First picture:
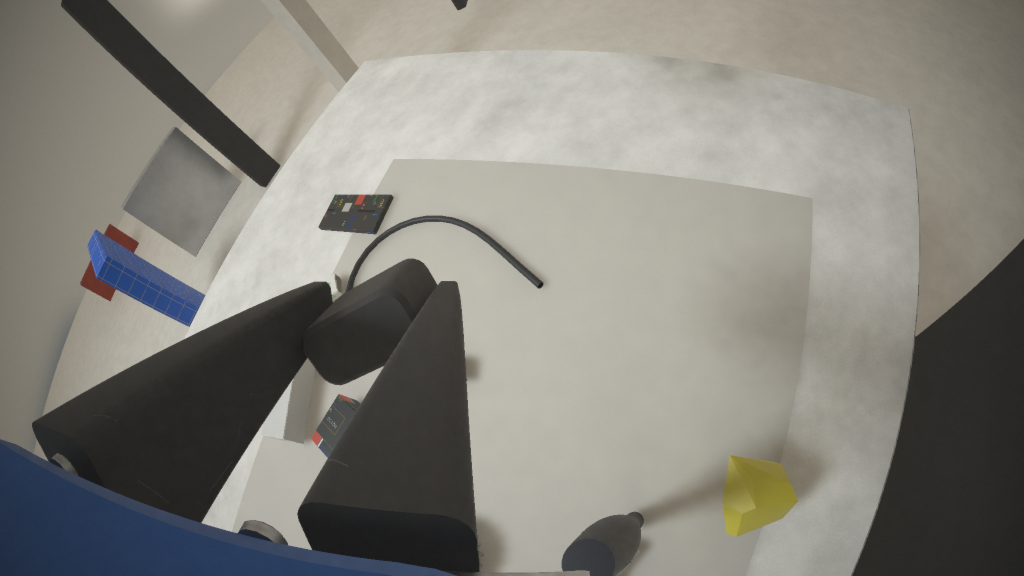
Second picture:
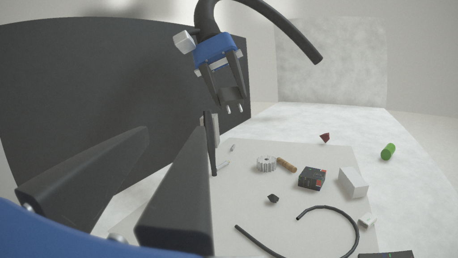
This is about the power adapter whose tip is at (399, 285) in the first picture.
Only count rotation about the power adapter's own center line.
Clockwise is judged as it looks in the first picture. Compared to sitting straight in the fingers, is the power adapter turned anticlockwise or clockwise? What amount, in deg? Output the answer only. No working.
27 deg anticlockwise
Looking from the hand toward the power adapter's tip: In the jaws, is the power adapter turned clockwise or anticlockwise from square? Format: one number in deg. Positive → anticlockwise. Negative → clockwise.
27
